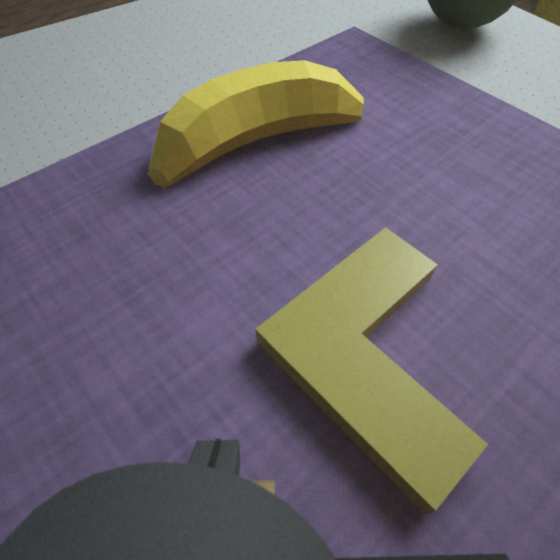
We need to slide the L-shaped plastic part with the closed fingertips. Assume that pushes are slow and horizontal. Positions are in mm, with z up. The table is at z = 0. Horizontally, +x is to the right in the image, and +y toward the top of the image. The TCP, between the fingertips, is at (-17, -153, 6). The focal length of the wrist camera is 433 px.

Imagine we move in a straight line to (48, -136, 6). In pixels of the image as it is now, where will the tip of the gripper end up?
(412, 402)

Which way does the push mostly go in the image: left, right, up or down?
right

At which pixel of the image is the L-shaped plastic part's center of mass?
(365, 345)

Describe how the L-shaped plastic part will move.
It slides, and turns counterclockwise by about 30° (seen from above).
